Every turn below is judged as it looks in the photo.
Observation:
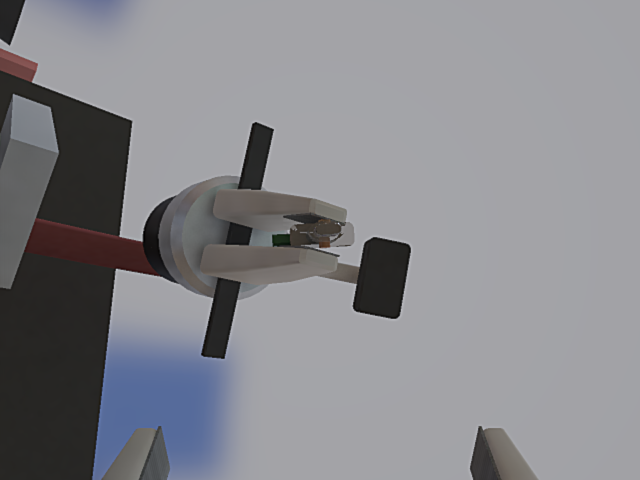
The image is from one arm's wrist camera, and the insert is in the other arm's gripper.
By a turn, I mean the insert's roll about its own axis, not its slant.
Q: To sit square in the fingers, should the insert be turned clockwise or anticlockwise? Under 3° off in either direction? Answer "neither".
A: clockwise
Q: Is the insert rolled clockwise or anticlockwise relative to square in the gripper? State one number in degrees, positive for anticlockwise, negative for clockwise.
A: +14.9
